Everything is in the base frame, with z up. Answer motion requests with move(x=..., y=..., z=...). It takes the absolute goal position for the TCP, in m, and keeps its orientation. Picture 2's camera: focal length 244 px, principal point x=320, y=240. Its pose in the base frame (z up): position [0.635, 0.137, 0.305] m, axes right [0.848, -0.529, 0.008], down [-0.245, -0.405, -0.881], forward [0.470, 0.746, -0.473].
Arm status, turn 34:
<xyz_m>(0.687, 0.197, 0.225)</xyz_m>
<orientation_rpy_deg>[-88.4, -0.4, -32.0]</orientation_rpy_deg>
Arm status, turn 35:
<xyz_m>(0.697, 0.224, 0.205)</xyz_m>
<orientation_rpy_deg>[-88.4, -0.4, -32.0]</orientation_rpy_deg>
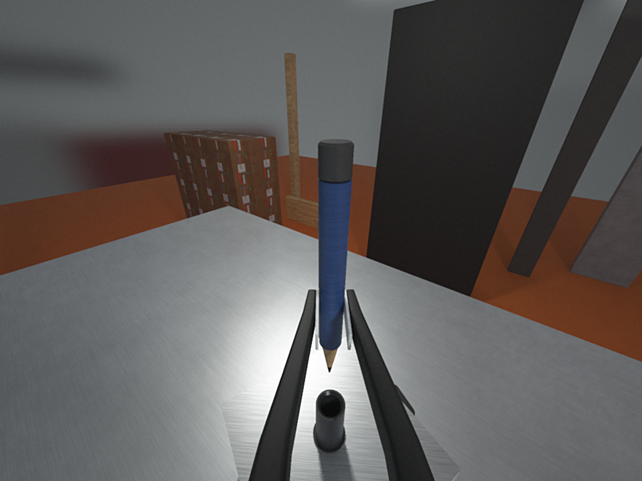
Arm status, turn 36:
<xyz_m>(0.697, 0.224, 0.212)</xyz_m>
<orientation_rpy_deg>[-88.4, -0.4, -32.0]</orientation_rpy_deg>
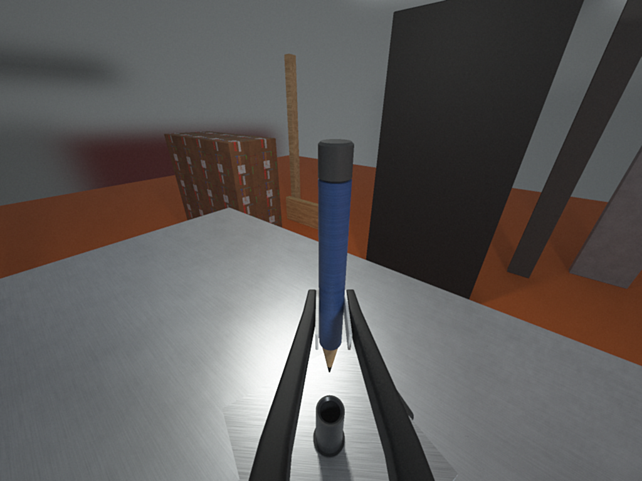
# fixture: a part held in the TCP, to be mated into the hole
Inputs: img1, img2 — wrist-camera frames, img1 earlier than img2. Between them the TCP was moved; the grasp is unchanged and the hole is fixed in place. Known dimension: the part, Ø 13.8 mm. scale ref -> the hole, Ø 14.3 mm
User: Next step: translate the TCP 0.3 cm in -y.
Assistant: move(x=0.697, y=0.221, z=0.212)
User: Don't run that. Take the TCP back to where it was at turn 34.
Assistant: move(x=0.687, y=0.197, z=0.225)
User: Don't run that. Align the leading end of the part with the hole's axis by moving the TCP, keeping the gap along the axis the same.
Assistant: move(x=0.692, y=0.215, z=0.212)
